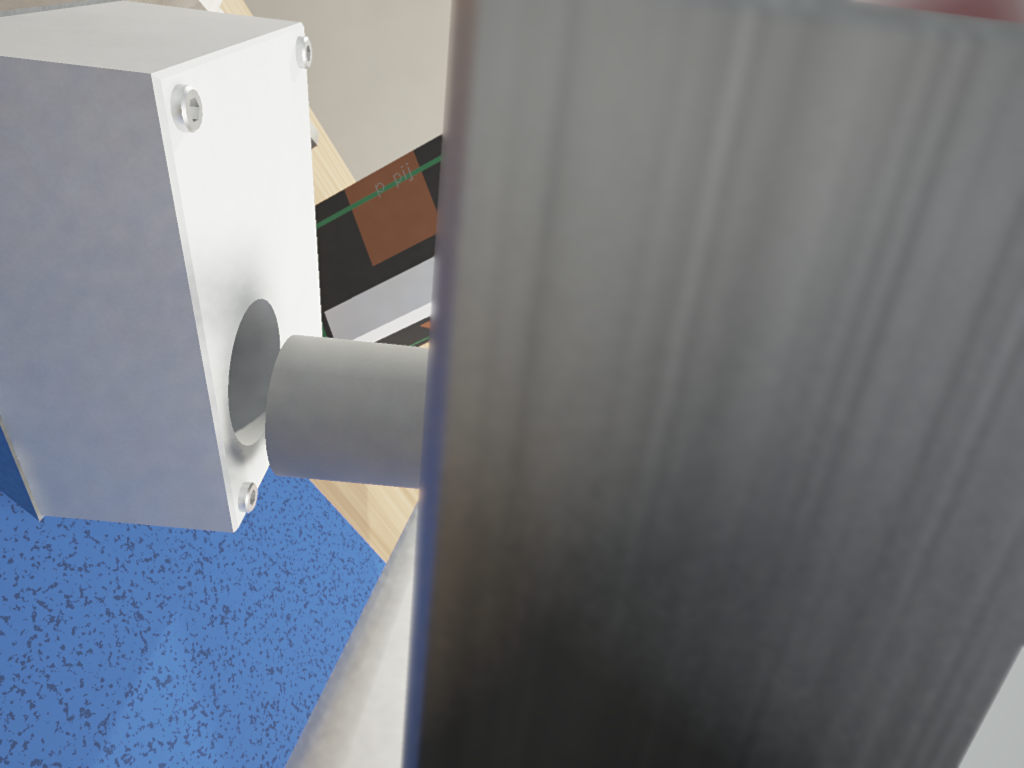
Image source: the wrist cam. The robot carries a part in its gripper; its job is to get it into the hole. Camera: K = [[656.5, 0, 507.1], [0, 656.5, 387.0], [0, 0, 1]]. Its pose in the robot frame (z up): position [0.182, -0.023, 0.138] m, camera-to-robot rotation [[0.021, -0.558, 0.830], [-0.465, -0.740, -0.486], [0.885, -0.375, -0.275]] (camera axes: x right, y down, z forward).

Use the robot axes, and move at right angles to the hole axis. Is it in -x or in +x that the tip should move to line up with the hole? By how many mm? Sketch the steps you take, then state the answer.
Move down in the image ≈ -6.4 mm, along [-0.59, -0.67, -0.45]
Move away from the camera ≈ 0.8 mm, along [0.81, -0.49, -0.33]
x: -6.4 × -0.59 + 0.8 × 0.81 = 4.4 mm
Answer: 4.4 mm +x
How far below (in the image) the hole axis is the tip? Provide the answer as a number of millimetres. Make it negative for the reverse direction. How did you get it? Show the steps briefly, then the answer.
Tip at [289, 404], hole at [257, 372]
Gap along the axis ≈ 7.9 mm
Pushed straight in, it lands at [252, 401]
Its miss has a component of 29.4 px down in the image
Scale that way ≈ 4.57 px/mm
Offset = 29.4 / 4.57 = 6.4 mm
Answer: +6.4
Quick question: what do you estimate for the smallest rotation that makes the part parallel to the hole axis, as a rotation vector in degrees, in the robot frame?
[0, 0, 0]
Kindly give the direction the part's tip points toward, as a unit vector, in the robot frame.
[0.00, 0.56, -0.83]
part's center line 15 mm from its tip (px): [358, 411]
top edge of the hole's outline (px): [265, 299]
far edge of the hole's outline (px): [279, 375]
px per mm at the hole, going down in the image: 4.5
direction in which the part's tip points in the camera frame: [-0.99, -0.10, -0.04]
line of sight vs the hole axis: 71°
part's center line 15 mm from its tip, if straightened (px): [358, 411]
